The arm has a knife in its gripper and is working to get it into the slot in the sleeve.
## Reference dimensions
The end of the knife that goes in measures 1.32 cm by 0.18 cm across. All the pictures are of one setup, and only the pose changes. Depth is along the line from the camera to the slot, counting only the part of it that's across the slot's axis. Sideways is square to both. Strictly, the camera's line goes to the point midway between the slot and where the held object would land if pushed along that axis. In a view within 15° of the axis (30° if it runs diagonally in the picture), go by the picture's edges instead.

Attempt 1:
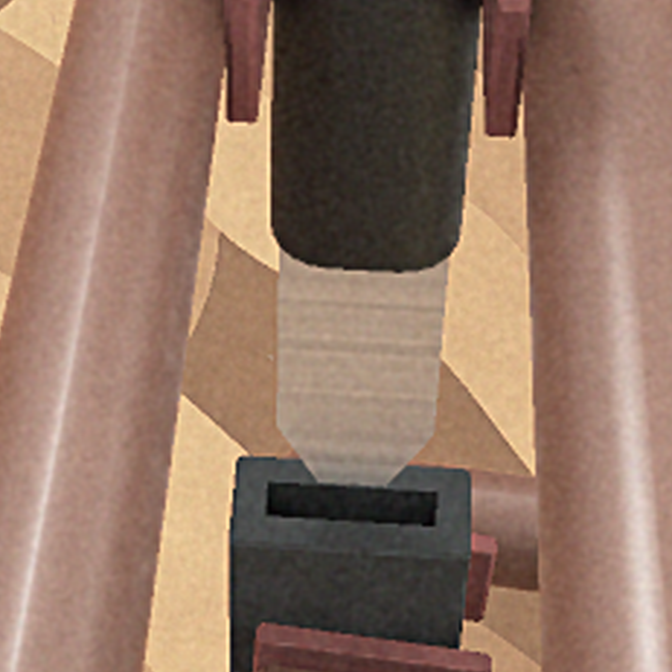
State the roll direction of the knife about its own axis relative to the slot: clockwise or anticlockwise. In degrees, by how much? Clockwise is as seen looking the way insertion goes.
0°
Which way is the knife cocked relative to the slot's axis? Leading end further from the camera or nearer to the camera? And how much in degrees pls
0°
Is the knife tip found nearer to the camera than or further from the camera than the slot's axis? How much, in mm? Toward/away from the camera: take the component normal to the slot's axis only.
0.0 mm
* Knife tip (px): (352, 480)
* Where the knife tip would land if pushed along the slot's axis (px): (351, 504)

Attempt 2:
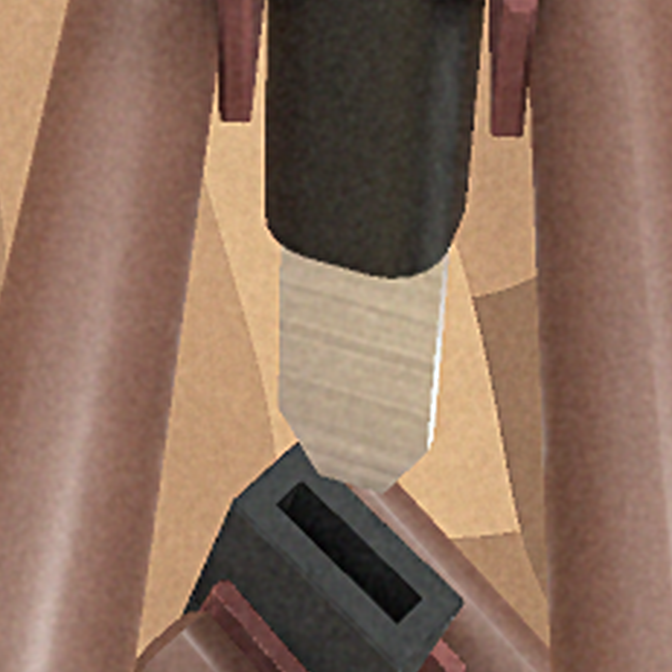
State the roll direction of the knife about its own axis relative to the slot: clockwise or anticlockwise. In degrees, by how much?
Anticlockwise, 22°
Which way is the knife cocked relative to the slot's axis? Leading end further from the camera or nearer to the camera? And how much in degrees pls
Nearer, 4°
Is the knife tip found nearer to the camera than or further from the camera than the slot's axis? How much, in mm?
Further, 0.9 mm
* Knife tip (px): (352, 480)
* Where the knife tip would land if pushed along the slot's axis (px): (326, 527)

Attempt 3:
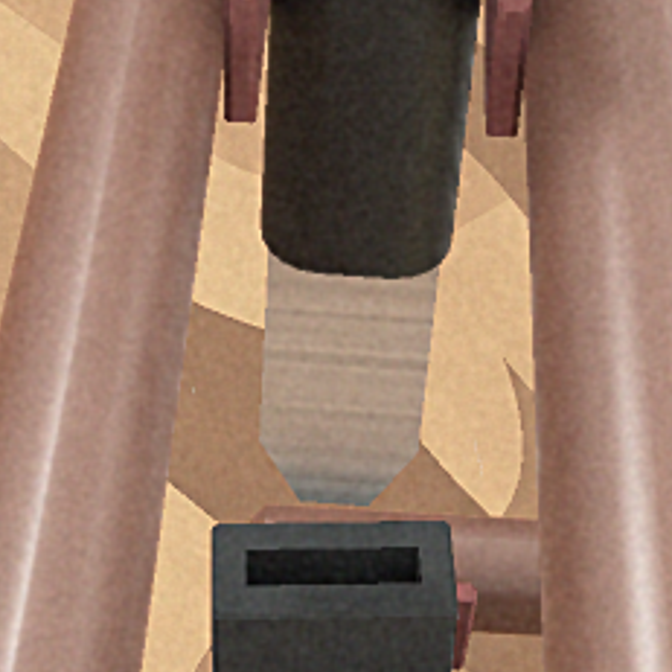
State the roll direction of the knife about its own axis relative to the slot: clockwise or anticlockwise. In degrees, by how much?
Clockwise, 5°
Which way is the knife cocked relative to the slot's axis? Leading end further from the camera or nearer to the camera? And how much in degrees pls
Nearer, 2°
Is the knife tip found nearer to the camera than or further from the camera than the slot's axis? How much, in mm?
Further, 3.4 mm
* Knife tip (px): (334, 499)
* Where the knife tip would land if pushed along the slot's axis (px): (332, 533)

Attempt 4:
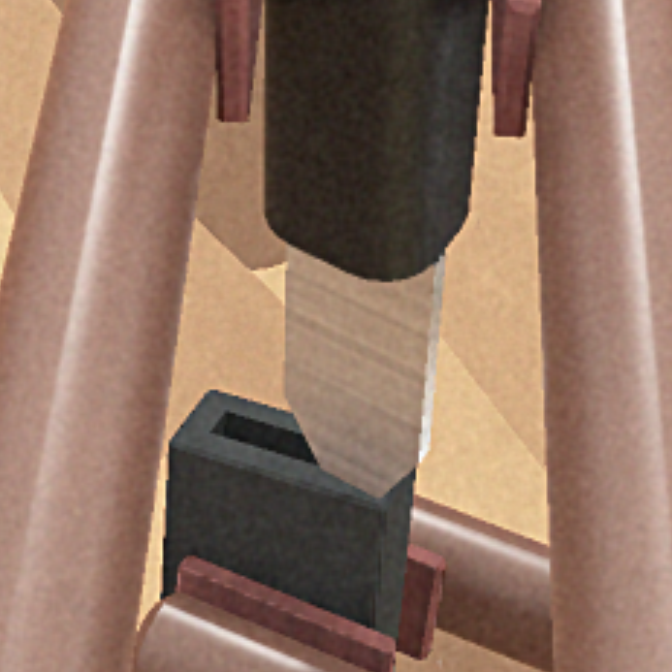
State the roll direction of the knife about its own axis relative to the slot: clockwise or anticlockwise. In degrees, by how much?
Clockwise, 10°
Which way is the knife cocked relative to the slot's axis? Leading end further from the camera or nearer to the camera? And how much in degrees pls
Further, 16°
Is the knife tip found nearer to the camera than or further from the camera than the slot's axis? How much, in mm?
Nearer, 6.7 mm
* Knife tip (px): (352, 480)
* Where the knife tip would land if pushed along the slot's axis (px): (350, 498)

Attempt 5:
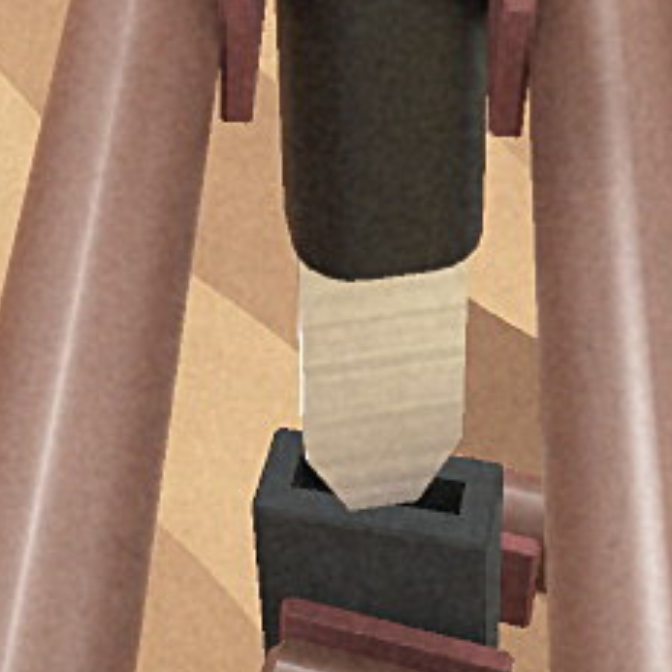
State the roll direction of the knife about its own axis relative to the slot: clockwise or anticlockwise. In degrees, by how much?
Anticlockwise, 23°
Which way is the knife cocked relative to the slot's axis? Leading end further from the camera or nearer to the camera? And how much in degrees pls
0°
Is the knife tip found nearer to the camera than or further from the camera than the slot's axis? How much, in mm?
Nearer, 4.0 mm
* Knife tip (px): (382, 501)
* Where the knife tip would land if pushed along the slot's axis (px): (383, 521)

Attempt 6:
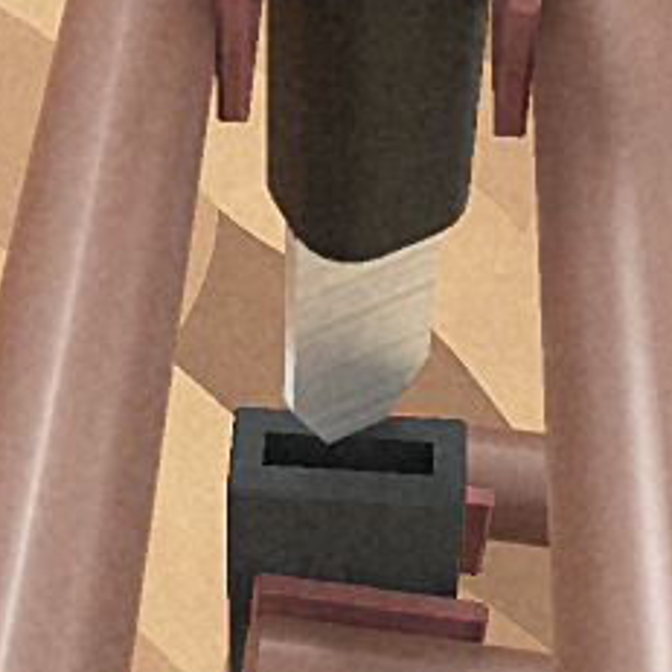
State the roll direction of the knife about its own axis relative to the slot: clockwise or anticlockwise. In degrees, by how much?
Anticlockwise, 31°
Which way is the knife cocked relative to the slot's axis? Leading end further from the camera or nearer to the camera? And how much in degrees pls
Further, 5°
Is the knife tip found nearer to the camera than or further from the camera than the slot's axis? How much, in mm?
Further, 2.5 mm
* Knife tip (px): (354, 427)
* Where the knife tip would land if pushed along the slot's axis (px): (354, 430)

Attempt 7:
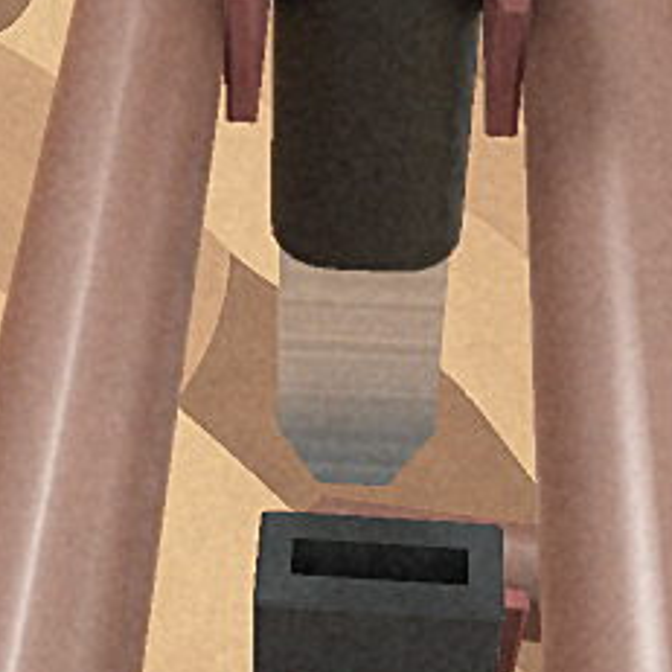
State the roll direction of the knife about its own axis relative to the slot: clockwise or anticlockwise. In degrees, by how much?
Anticlockwise, 1°
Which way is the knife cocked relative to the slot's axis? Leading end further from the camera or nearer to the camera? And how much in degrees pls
0°
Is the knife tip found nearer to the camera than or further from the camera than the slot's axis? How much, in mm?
Further, 6.6 mm
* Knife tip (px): (352, 480)
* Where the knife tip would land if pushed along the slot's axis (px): (351, 494)

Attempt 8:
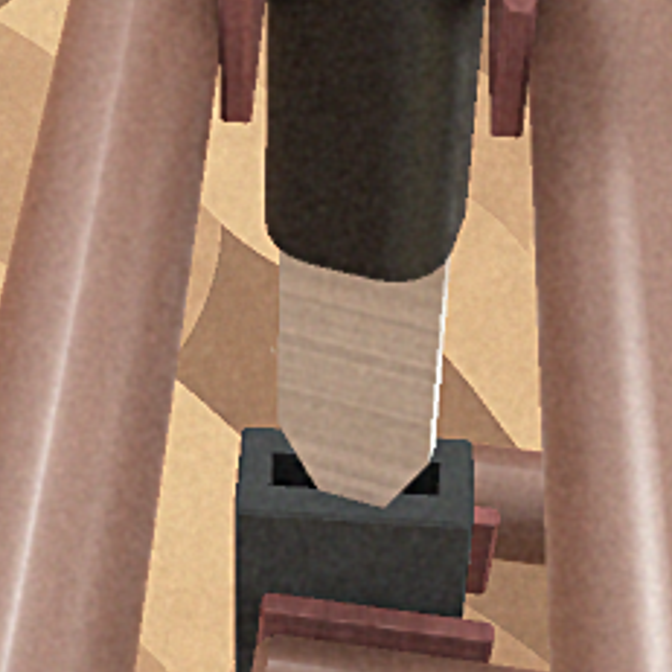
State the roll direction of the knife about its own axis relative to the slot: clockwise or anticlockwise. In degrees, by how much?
Clockwise, 15°
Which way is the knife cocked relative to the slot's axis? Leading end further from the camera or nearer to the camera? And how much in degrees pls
Nearer, 1°
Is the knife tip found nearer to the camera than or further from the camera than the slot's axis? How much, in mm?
Nearer, 4.6 mm
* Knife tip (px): (352, 495)
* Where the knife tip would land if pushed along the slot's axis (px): (351, 516)
